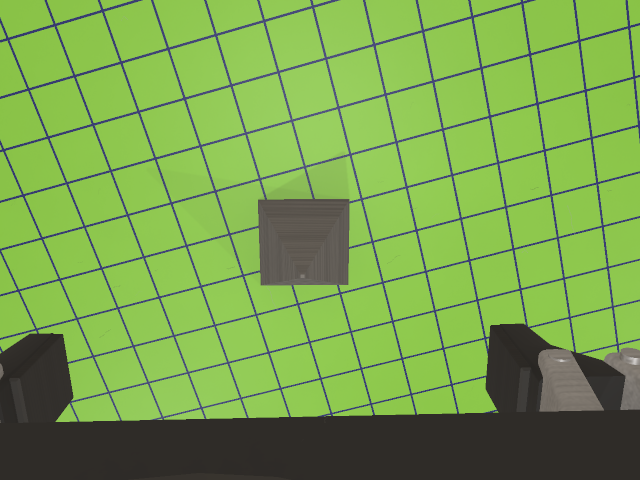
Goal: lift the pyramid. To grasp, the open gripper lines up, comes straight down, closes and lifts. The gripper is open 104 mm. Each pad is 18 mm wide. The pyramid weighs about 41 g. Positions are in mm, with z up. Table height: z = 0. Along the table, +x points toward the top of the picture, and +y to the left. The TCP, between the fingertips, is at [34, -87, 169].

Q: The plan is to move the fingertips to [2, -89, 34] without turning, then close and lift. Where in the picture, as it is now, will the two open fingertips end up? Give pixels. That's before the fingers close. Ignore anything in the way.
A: [197, 286] and [404, 282]

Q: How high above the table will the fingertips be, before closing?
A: 34 mm

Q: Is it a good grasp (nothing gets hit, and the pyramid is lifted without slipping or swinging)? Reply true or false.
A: true

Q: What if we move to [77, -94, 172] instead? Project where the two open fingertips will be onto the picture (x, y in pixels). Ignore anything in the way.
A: [70, 197] and [541, 188]

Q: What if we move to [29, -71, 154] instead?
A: [38, 354] and [413, 347]
